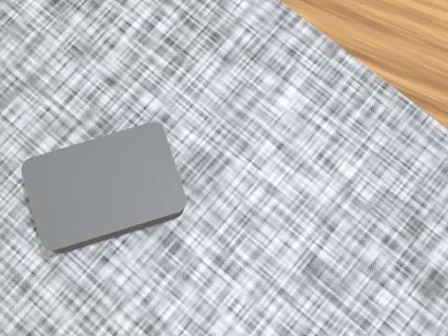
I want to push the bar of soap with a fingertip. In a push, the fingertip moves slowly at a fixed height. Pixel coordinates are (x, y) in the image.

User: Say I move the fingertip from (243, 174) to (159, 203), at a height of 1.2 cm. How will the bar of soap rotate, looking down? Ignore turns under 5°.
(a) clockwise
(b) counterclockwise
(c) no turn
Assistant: a

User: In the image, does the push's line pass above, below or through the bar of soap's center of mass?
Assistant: Below it

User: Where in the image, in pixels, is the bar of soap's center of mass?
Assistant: (105, 189)
